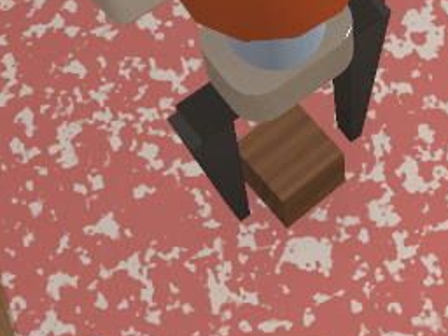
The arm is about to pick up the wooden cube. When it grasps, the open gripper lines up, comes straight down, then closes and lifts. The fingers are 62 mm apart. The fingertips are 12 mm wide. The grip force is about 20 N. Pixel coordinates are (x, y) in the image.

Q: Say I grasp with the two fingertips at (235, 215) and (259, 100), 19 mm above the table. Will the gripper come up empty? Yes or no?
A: Yes
